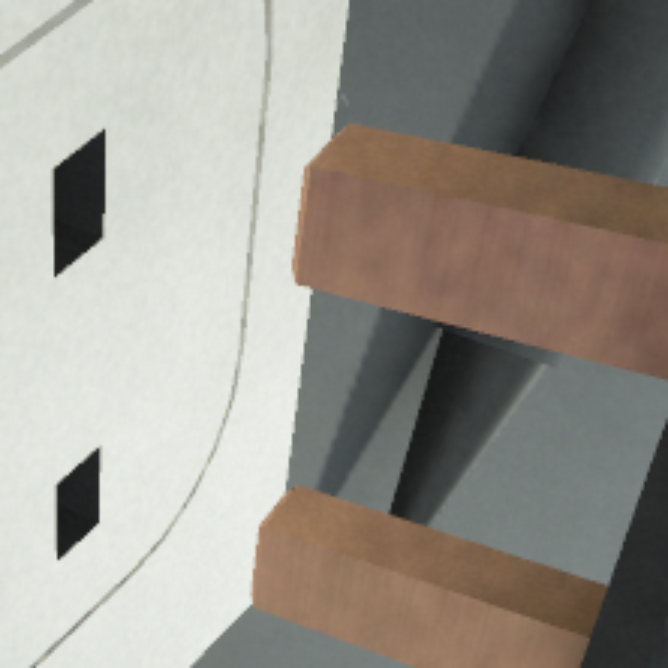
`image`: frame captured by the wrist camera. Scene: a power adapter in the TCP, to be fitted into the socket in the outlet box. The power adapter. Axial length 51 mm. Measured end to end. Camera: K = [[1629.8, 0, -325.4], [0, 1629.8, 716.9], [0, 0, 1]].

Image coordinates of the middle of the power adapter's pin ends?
(287, 389)

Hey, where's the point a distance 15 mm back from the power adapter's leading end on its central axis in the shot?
(587, 477)

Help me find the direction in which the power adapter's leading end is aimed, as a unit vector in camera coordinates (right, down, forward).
[-0.76, -0.39, 0.52]

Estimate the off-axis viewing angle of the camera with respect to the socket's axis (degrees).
62°

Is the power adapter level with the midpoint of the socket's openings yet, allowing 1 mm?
no

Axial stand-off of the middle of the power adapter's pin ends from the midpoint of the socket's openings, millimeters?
13 mm

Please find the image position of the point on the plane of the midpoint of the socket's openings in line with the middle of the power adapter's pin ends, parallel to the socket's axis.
(77, 307)

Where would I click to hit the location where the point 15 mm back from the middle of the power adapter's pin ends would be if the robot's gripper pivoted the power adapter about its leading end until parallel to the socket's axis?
(570, 500)

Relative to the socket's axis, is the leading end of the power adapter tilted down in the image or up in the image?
down

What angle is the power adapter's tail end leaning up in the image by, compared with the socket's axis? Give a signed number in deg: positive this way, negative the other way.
5

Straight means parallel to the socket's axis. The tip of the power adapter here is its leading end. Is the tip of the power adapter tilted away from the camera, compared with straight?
No

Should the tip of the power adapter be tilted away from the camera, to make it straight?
Yes

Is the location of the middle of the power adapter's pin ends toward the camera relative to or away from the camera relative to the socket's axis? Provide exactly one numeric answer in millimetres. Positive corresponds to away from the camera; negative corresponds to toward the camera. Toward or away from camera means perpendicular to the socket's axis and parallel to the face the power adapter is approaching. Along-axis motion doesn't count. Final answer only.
-3

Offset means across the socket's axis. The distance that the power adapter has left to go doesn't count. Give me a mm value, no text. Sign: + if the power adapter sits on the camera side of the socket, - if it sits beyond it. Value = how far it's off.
3

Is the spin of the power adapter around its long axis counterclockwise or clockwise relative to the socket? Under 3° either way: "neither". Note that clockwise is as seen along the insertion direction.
neither
